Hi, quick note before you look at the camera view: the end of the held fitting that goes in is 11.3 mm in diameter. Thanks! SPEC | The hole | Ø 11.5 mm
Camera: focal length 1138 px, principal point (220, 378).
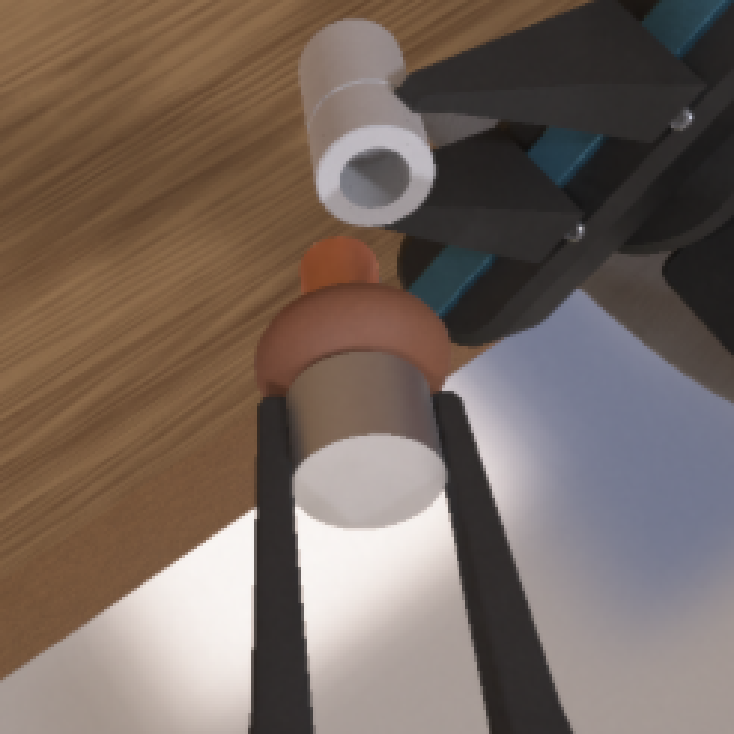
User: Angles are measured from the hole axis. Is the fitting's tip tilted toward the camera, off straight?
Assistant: Yes.

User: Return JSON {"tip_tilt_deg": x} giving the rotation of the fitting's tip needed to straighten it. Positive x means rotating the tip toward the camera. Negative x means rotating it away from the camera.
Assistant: {"tip_tilt_deg": -4}

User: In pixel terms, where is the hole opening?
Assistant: (375, 178)

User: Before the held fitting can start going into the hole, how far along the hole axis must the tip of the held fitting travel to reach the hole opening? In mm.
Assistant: 23.3 mm

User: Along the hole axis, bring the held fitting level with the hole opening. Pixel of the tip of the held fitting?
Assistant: (323, 177)

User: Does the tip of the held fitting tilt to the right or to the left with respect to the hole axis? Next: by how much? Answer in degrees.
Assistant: Right, 1°

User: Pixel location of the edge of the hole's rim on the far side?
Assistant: (380, 207)

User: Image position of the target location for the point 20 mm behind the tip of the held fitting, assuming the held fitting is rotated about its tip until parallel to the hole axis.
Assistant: (352, 354)

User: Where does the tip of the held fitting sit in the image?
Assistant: (338, 264)

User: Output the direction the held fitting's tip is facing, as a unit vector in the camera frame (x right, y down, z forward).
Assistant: [-0.02, -0.72, 0.69]

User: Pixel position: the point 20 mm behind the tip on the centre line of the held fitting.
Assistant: (351, 361)

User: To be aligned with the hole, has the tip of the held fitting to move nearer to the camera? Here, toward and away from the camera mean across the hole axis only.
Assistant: No

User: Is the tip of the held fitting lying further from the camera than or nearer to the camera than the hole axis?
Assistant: Nearer

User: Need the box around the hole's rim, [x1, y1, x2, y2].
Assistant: [339, 148, 410, 208]
